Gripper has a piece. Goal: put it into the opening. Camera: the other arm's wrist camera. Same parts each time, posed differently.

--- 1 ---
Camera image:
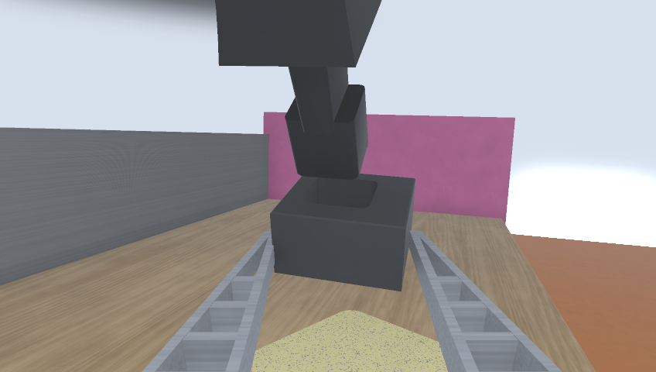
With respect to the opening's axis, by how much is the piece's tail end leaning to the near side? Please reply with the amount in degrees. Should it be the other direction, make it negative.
19.4
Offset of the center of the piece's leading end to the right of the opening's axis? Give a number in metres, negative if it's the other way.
-0.002
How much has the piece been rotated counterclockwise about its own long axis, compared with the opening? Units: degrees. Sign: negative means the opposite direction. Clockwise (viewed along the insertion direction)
0.0
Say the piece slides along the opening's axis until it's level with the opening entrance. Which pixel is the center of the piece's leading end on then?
(333, 190)

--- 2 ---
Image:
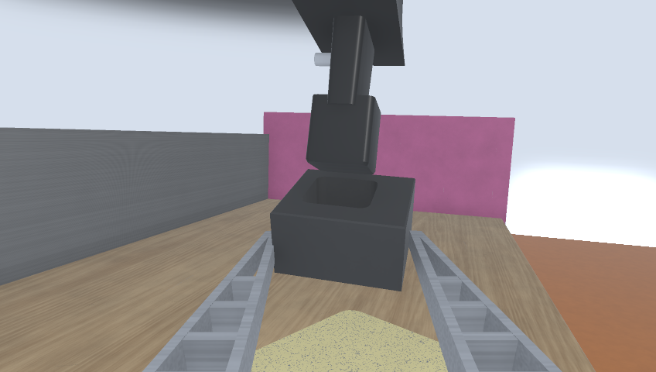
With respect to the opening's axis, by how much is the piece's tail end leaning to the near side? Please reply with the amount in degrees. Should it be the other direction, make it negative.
-29.7
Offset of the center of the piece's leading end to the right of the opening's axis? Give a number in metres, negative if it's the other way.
0.000
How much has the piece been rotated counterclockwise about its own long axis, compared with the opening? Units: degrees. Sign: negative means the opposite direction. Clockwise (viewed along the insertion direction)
0.0
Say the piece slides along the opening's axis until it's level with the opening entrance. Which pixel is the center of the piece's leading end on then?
(341, 190)
